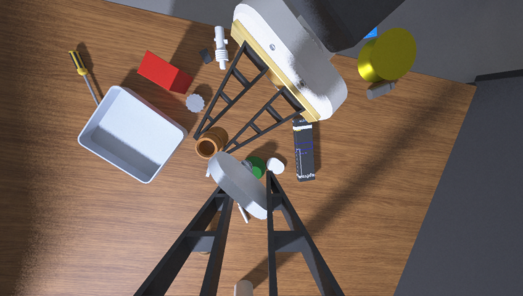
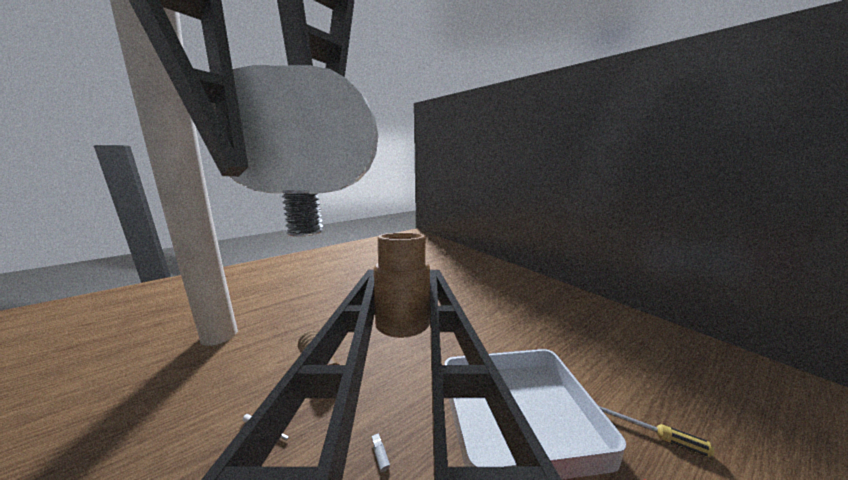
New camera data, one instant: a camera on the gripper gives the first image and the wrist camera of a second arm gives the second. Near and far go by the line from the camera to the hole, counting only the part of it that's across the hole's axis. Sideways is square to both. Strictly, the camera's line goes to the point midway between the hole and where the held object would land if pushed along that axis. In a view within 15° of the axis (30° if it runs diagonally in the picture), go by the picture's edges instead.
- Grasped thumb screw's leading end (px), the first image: [245, 166]
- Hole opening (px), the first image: [206, 148]
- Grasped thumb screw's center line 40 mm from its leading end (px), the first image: [242, 196]
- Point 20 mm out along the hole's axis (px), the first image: [195, 159]
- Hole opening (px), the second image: [401, 235]
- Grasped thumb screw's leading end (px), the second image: [304, 232]
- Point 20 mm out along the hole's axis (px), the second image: [400, 172]
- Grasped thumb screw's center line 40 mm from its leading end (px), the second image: [287, 77]
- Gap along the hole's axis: 2.6 mm
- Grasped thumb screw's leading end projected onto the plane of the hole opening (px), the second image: [305, 241]
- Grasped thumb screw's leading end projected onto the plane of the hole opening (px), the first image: [245, 164]

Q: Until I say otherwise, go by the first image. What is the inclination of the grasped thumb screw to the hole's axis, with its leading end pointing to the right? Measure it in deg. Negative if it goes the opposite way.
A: -1

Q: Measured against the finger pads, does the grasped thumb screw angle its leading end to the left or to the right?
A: Left

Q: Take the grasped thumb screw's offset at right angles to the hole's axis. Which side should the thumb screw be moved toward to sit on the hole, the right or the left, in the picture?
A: left

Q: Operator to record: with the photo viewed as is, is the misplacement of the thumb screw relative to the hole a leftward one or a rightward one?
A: Rightward

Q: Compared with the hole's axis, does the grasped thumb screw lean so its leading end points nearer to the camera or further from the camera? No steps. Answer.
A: Further

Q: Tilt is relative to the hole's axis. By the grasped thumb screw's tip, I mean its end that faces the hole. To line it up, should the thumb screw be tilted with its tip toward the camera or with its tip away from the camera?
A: Tilt it 5° with its tip toward the camera.

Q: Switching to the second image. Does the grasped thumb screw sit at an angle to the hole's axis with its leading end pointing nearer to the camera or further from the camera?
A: Further
